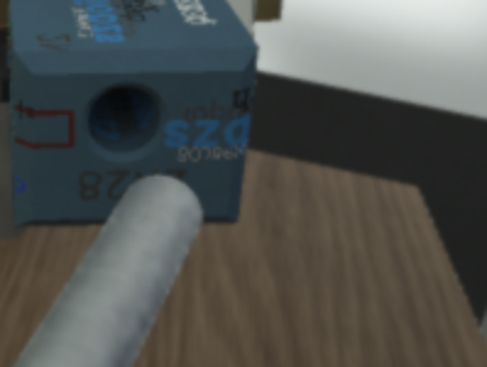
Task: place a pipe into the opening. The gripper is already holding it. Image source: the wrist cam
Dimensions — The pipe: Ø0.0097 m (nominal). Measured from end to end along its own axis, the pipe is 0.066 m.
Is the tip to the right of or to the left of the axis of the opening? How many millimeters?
Right, 1.0 mm
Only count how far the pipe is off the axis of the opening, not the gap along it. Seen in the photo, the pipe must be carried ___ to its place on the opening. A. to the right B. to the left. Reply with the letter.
B
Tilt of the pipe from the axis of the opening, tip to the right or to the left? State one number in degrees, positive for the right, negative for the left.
21
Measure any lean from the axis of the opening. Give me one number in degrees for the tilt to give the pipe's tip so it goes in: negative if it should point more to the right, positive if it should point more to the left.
+21°
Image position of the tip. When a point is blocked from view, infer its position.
(161, 212)
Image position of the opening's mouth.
(124, 123)
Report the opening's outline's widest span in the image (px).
74 px
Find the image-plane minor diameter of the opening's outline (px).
66 px
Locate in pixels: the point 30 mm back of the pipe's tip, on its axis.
(83, 350)
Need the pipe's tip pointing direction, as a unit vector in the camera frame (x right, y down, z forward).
[0.39, -0.46, 0.80]
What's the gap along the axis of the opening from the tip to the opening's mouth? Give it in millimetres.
25.8 mm
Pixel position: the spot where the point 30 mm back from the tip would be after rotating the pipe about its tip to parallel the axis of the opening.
(210, 363)
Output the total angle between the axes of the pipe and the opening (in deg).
23°
